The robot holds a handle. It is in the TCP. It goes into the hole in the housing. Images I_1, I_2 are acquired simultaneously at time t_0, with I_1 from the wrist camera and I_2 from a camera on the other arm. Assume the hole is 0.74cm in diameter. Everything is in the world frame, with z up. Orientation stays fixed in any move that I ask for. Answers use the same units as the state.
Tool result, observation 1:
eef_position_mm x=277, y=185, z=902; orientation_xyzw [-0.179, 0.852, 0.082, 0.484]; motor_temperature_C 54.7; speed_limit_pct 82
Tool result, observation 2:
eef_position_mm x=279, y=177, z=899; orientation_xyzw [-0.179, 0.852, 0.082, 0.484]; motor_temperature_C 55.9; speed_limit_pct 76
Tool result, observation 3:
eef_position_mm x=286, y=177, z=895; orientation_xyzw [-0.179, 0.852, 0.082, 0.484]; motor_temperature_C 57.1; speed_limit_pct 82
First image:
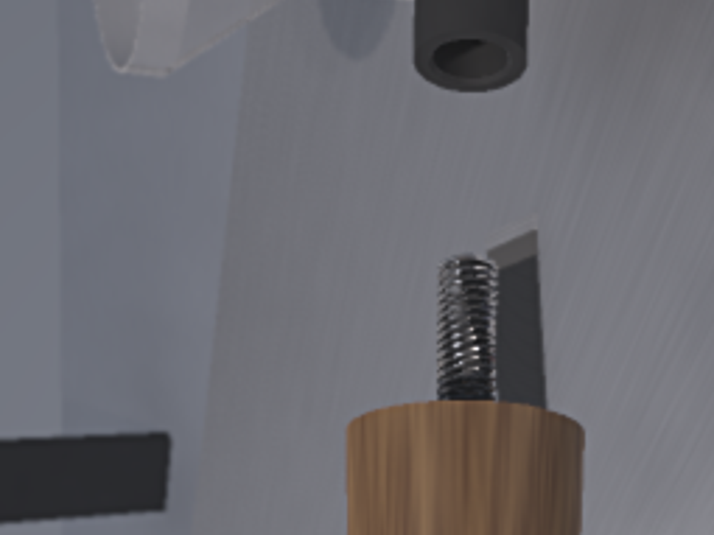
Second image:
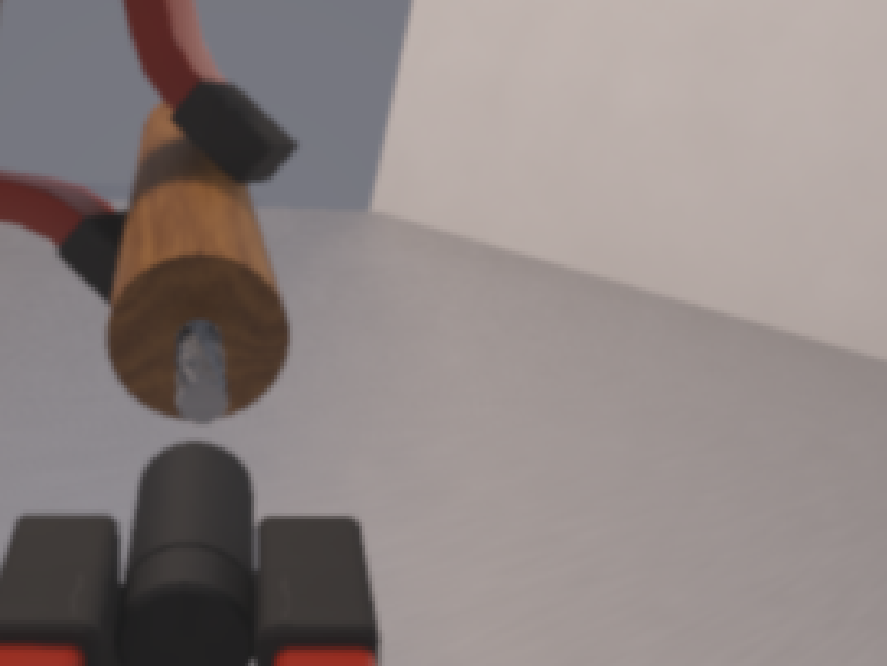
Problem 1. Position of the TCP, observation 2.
x=279, y=177, z=899
